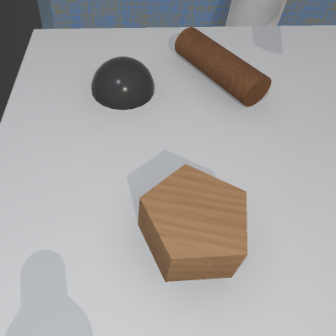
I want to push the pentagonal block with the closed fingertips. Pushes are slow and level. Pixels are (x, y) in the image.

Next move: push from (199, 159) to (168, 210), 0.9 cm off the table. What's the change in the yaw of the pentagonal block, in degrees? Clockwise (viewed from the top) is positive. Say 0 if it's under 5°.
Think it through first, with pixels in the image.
In the image, it goes mostly down.
The center of mass is at (192, 223). Projected to the push's height, it's at (190, 230).
The push's line passes left of the center of mass.
Pushing down, left of the center of mass, turns it counterclockwise.
Answer: -29
